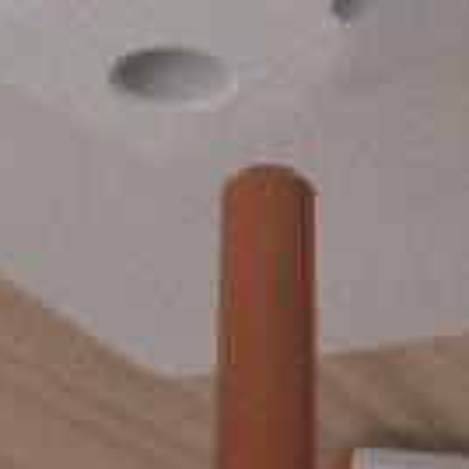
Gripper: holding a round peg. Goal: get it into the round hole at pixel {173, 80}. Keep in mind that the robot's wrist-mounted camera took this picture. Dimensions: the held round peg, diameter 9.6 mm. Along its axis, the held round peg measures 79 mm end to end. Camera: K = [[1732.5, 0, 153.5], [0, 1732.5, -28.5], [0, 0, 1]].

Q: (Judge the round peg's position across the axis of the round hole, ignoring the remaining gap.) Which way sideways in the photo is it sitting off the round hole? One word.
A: right

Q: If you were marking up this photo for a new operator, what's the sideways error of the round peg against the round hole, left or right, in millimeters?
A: Right, 10 mm

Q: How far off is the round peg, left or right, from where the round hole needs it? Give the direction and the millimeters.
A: 10 mm right

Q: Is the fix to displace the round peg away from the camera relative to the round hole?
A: No

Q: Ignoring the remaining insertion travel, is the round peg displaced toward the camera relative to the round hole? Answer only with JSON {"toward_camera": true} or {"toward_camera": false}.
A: {"toward_camera": false}
